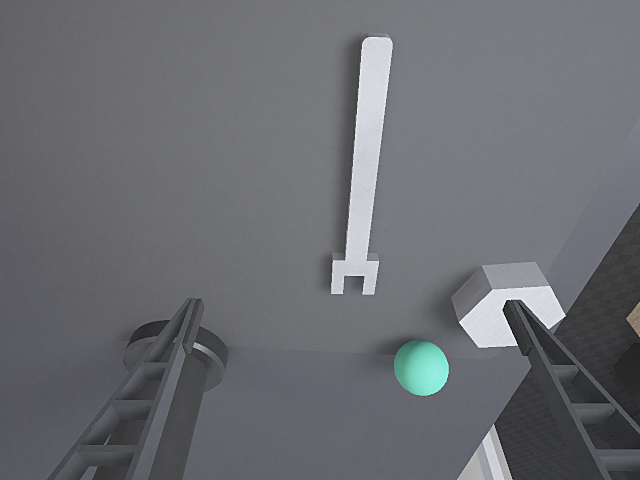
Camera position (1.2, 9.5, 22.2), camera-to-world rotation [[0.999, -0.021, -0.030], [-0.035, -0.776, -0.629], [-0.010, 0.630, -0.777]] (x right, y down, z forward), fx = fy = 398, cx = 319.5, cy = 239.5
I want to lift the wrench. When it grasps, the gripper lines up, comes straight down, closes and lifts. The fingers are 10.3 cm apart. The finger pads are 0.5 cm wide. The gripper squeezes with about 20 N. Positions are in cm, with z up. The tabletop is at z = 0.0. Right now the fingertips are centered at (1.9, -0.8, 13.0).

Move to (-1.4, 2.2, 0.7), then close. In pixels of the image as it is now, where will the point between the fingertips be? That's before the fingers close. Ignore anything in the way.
(280, 93)

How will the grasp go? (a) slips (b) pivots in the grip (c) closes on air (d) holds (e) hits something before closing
e
